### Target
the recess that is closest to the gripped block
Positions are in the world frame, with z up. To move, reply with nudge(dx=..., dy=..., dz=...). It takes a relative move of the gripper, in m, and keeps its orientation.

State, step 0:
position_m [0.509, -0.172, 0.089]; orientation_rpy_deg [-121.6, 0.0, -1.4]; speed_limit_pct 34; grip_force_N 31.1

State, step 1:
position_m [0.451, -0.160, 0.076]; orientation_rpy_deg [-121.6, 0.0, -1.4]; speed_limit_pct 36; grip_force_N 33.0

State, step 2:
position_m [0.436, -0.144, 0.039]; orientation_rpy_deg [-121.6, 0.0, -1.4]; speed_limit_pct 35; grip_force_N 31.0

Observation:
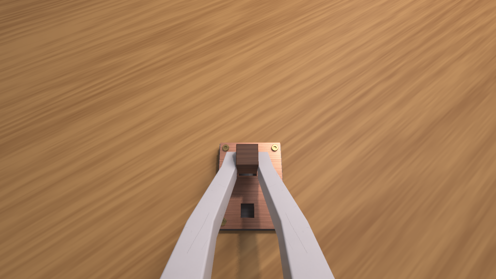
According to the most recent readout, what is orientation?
[-121.6, 0.0, -1.4]
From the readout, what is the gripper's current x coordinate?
0.436 m
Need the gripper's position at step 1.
[0.451, -0.160, 0.076]
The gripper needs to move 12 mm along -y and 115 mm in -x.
nudge(dx=-0.115, dy=-0.012, dz=0.000)
